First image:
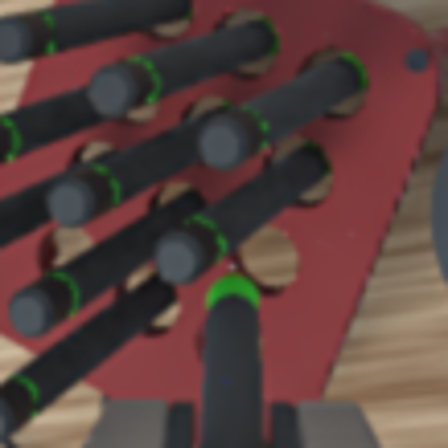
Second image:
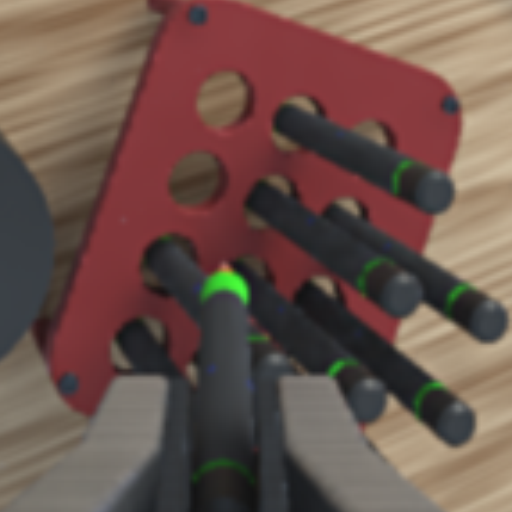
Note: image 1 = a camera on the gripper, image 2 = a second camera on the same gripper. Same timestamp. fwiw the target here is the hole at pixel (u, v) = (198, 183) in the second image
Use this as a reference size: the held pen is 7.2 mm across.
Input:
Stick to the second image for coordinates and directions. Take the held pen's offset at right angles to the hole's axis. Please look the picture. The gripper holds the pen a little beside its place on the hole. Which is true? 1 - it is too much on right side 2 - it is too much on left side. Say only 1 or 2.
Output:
2
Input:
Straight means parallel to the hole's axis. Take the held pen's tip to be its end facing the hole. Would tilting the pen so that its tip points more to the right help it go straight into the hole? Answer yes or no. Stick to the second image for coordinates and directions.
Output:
no
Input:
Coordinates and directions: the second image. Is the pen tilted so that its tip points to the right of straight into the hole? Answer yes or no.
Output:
yes
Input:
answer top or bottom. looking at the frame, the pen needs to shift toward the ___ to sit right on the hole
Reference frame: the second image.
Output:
top
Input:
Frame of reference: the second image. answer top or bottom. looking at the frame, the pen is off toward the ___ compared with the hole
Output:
bottom
